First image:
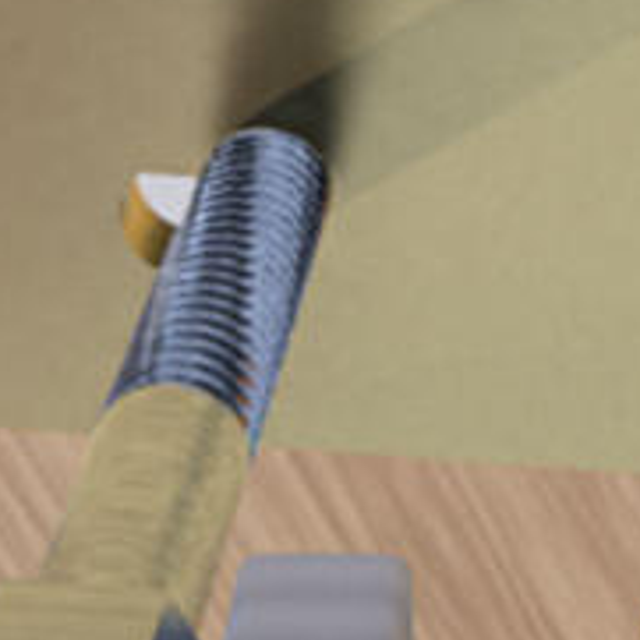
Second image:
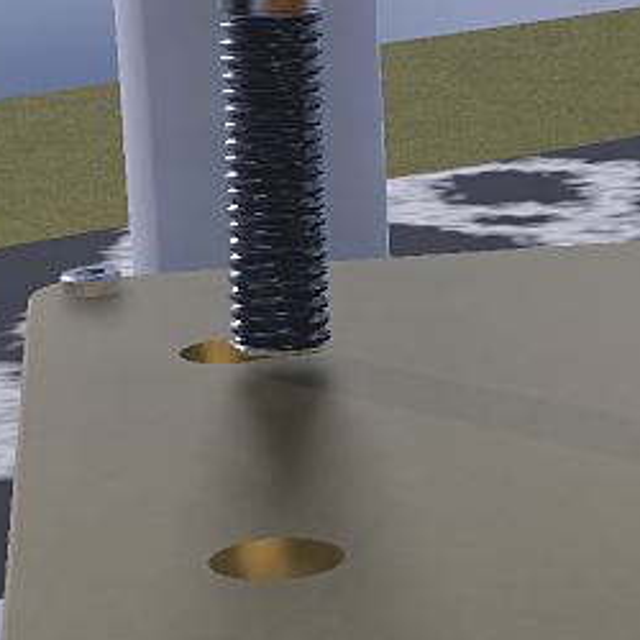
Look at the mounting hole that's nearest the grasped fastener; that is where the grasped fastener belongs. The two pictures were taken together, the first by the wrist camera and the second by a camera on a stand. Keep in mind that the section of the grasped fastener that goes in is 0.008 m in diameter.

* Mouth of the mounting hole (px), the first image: (189, 219)
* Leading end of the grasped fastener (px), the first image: (267, 185)
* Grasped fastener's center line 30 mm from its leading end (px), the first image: (153, 504)
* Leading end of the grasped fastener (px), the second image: (280, 347)
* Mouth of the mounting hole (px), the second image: (232, 350)
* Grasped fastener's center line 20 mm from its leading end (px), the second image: (273, 87)
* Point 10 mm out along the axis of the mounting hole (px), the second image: (224, 225)
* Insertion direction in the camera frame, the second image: [0.05, 0.98, 0.17]
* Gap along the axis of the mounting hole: 1 mm
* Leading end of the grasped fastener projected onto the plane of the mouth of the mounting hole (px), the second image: (281, 361)
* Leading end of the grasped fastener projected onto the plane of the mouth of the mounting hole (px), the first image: (270, 174)
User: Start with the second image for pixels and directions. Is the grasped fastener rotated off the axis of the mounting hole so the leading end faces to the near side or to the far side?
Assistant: Near side
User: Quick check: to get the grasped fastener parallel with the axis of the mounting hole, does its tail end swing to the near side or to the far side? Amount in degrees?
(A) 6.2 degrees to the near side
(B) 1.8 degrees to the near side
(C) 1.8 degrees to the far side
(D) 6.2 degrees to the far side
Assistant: B
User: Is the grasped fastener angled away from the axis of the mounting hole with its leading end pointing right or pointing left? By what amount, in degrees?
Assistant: Left, 1.7 degrees
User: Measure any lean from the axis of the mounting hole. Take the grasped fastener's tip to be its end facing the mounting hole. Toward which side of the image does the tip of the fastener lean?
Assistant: Left
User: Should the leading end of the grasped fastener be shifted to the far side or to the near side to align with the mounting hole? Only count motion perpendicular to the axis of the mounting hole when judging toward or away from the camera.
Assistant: Far side
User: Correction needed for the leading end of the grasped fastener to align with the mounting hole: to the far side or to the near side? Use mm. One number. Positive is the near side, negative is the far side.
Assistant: -5
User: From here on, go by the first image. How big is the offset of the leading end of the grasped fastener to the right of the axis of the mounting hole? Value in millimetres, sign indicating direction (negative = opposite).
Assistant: 4
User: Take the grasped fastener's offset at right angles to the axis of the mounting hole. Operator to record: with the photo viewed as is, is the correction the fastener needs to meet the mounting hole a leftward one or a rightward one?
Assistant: Leftward
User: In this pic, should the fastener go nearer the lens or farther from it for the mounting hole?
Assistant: Farther
